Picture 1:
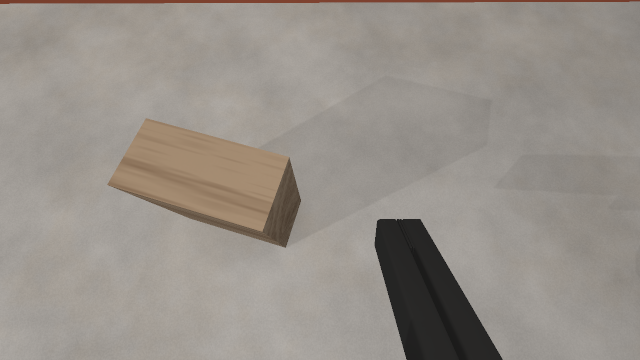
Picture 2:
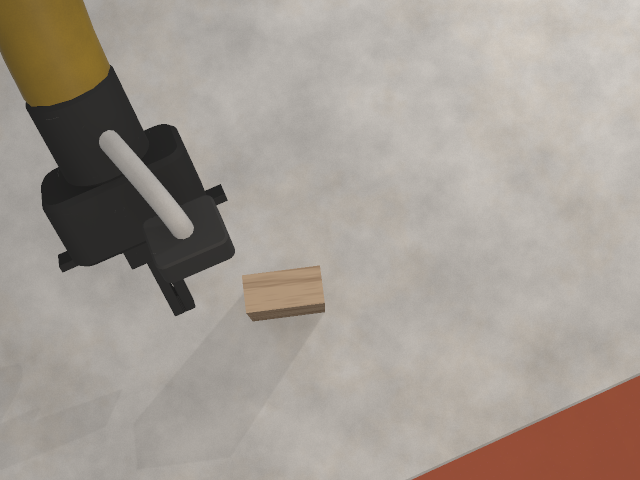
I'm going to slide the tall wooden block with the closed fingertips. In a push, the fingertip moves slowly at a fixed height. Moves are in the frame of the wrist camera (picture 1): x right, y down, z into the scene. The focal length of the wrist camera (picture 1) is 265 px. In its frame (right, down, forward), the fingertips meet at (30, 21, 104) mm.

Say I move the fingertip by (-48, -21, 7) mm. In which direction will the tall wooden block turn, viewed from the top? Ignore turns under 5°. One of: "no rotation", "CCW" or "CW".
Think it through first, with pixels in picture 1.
The push goes from (397, 232) to (277, 179).
In picture 1, it goes mostly left.
The center of mass is at (228, 194). Projected to the push's height, it's at (217, 185).
The push's line passes above the center of mass.
Pushing left, above the center of mass, turns it counterclockwise.
Answer: CCW

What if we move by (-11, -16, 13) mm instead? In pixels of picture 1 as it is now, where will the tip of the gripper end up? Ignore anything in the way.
(364, 191)

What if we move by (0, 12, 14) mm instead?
(387, 253)

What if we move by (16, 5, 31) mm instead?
(411, 231)
